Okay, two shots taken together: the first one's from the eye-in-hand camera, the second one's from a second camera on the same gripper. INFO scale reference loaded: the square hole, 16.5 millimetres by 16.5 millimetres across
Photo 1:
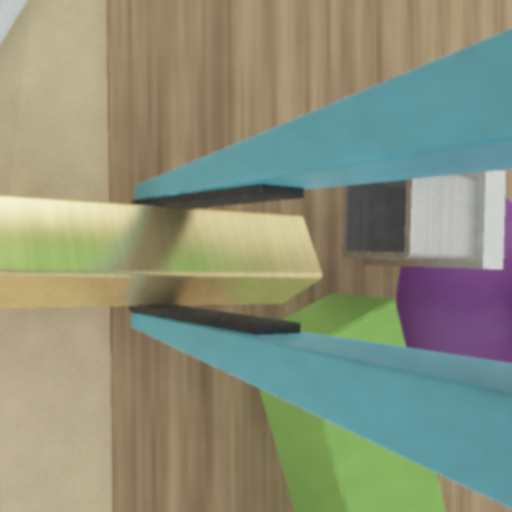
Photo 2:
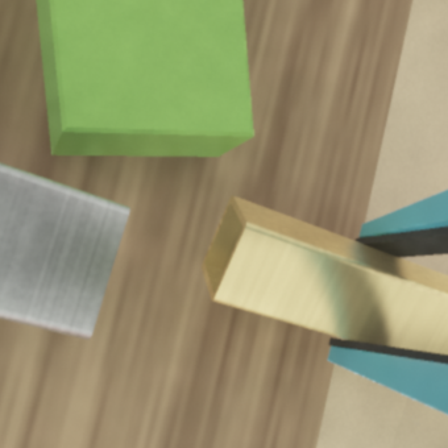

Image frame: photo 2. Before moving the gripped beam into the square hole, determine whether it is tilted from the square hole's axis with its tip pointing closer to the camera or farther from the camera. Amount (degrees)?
0°
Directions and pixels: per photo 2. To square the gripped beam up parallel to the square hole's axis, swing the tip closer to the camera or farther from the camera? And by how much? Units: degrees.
0°
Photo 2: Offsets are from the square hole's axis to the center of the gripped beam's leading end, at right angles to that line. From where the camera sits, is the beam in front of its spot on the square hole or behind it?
behind
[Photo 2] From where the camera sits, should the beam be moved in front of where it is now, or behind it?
in front
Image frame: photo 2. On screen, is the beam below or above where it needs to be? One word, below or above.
above
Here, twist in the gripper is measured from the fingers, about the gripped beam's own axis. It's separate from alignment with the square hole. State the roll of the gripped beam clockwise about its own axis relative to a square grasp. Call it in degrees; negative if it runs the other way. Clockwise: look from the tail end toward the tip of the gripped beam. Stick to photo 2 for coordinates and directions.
-27
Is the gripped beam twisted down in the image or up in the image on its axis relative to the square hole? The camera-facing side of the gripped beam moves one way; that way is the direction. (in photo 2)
down
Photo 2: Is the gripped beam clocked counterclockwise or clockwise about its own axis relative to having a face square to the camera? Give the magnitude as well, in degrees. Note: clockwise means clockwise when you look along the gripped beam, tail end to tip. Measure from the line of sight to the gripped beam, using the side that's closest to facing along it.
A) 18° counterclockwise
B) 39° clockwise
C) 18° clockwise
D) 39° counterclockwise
A
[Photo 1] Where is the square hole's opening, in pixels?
[374, 214]
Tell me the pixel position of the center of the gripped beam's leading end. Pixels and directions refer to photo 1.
[290, 260]
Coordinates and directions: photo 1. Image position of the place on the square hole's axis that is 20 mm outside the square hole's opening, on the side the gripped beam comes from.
[307, 209]
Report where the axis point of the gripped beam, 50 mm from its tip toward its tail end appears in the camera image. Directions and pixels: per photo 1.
[80, 255]
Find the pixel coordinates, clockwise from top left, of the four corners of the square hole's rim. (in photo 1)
[347, 181], [406, 174], [404, 251], [345, 251]
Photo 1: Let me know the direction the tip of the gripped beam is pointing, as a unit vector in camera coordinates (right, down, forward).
[0.88, 0.02, 0.47]
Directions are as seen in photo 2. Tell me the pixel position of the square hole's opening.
[100, 273]
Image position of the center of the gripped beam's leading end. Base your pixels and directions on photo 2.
[222, 246]
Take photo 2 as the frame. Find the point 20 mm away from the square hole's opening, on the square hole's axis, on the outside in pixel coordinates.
[225, 310]
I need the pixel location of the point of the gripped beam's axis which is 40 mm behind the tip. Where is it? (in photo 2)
[408, 307]
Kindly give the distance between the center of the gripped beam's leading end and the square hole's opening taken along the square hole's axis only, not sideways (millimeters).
18.5 mm
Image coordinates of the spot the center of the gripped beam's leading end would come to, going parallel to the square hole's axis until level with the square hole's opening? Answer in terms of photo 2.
[114, 209]
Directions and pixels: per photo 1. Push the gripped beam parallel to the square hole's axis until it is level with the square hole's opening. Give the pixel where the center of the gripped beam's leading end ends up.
[351, 262]
